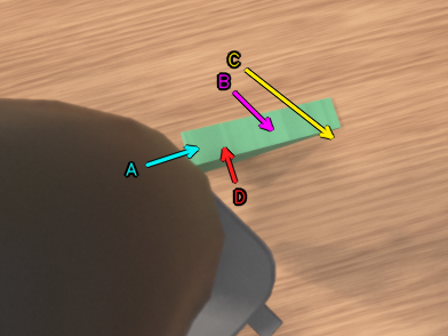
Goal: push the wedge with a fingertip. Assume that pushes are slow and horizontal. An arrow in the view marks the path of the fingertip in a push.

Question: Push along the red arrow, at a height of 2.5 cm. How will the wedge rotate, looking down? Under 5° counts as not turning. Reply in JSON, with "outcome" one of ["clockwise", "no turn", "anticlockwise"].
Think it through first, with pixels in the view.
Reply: The push goes from (235, 181) to (224, 149).
In the view, it goes mostly up.
The center of mass is at (244, 139).
The push's line passes left of the center of mass.
Pushing up, left of the center of mass, turns it clockwise.
Answer: {"outcome": "clockwise"}
